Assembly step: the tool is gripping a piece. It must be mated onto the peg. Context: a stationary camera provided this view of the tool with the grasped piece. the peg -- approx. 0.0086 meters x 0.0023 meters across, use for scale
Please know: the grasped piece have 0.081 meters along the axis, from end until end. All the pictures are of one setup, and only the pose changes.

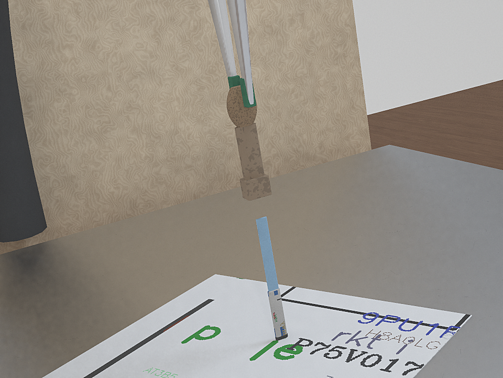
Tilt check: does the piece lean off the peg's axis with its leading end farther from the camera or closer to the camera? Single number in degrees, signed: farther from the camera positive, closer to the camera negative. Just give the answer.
0

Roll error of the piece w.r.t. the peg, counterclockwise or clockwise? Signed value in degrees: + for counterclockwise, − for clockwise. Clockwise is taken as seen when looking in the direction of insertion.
0

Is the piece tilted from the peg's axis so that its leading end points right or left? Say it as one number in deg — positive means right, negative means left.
0
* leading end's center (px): [257, 196]
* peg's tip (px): [261, 218]
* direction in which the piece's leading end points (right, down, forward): [0.17, 0.95, 0.27]

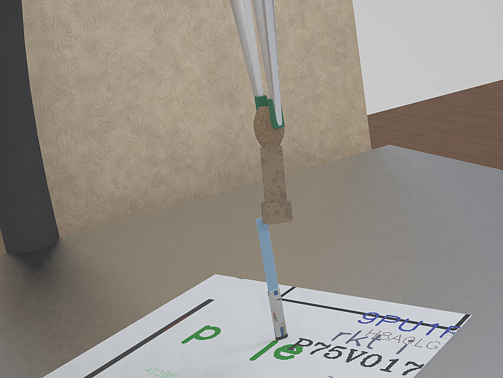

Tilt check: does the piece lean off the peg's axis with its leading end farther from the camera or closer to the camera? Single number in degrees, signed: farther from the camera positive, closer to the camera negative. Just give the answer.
-10

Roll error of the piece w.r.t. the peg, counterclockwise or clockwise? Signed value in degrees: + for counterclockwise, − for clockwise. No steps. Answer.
-3

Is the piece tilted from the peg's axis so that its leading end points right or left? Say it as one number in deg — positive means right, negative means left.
-4
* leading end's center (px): [277, 222]
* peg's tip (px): [261, 218]
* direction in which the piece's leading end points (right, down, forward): [0.09, 0.99, 0.10]

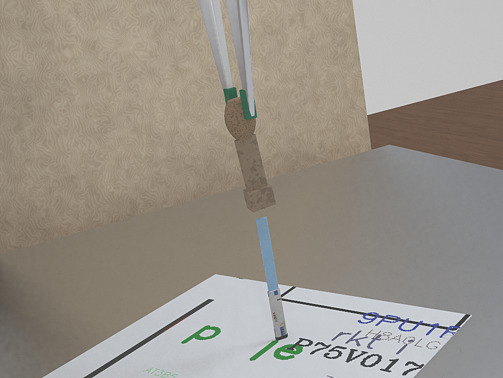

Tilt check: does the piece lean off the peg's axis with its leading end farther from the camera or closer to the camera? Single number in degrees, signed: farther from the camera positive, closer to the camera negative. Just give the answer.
5

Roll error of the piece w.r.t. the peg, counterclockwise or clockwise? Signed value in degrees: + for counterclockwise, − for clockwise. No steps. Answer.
-2

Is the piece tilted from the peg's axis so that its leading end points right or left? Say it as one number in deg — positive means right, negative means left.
4
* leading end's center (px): [261, 206]
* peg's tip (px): [261, 218]
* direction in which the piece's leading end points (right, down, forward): [0.23, 0.91, 0.34]

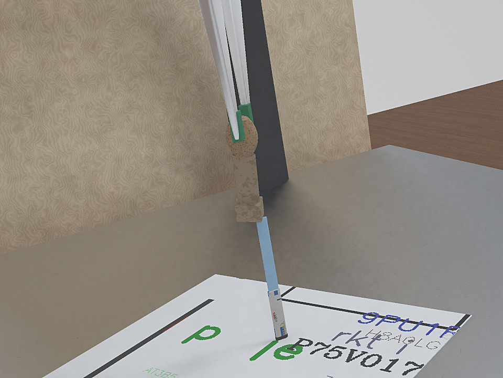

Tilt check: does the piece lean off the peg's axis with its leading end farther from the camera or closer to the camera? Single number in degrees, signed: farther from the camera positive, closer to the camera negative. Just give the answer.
17

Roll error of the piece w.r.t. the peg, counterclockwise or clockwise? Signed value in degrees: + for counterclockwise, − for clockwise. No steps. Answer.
-35

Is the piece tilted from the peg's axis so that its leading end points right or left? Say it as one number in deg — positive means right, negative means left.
-3
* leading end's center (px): [250, 217]
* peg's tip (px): [261, 218]
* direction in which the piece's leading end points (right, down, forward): [0.09, 0.84, 0.54]

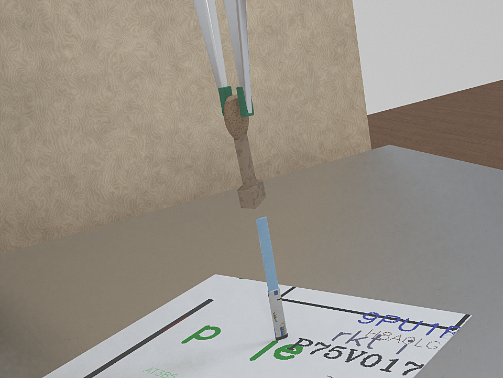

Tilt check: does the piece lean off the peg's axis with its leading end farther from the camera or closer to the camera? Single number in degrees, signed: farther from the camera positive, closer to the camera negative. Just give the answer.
10

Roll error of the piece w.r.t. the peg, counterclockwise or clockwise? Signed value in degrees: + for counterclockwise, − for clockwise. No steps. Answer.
38

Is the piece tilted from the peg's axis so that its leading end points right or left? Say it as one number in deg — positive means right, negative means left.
1
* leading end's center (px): [253, 202]
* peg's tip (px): [261, 218]
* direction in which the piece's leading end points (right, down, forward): [0.18, 0.89, 0.42]

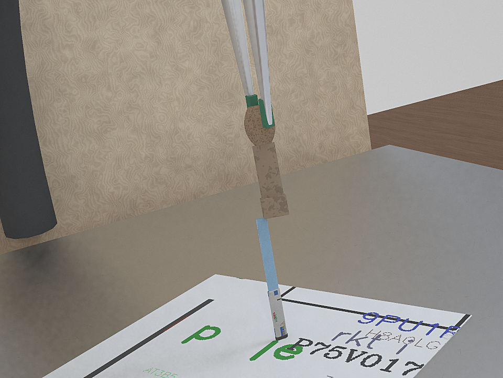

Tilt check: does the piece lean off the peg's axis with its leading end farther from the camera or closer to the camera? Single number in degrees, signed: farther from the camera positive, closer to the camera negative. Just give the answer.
-10

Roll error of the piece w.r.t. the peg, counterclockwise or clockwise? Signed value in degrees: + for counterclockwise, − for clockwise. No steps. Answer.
-19

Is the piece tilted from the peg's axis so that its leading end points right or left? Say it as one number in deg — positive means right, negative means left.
1
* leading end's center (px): [276, 215]
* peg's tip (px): [261, 218]
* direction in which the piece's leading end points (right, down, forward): [0.18, 0.98, 0.09]

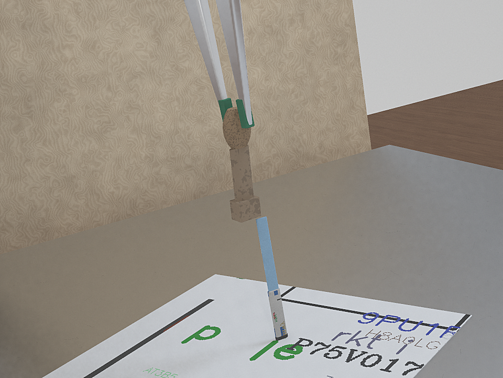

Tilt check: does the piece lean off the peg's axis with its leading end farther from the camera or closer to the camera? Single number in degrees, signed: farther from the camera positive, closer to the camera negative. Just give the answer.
2

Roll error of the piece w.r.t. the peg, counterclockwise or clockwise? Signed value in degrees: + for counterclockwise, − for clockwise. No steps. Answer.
14

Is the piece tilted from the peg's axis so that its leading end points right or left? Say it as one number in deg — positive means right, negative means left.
-4
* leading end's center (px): [246, 217]
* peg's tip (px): [261, 218]
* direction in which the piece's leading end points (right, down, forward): [0.10, 0.95, 0.29]

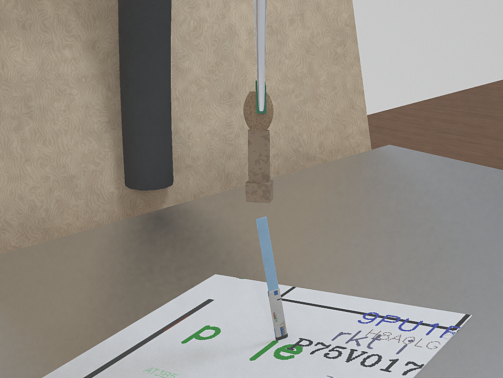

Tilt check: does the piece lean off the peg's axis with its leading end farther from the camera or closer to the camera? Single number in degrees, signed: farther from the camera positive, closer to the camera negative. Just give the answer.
-1

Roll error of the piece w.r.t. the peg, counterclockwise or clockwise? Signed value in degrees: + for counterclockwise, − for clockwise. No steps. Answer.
-37

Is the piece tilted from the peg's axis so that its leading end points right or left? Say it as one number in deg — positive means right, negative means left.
-9
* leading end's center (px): [259, 200]
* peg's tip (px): [261, 218]
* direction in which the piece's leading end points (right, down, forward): [0.02, 0.97, 0.25]
